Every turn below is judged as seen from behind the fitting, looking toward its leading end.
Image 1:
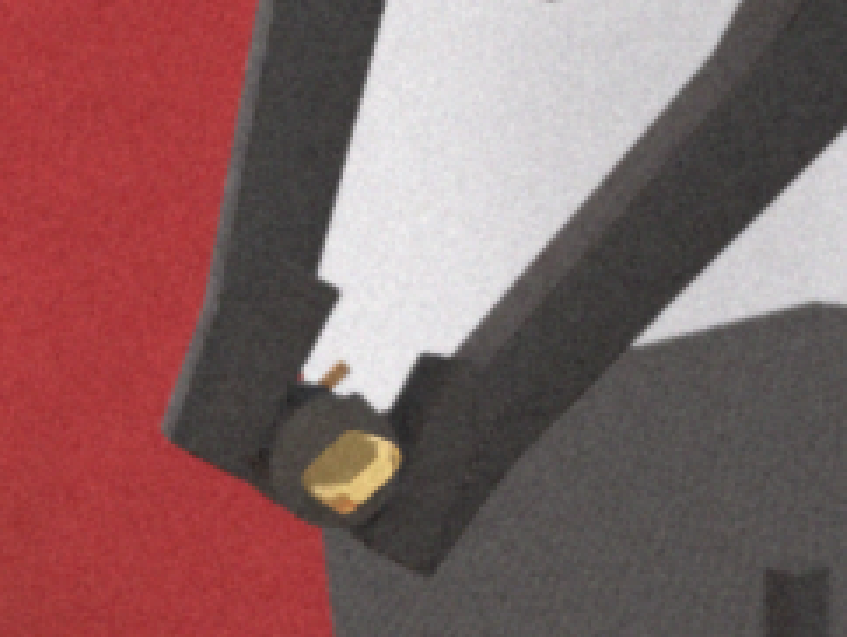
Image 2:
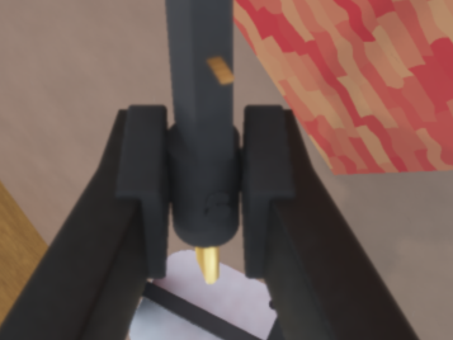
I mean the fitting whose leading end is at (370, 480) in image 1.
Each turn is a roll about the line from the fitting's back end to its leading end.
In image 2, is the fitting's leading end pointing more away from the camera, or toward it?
Away

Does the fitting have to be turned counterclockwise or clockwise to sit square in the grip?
Clockwise

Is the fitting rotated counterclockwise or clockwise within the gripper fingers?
Counterclockwise
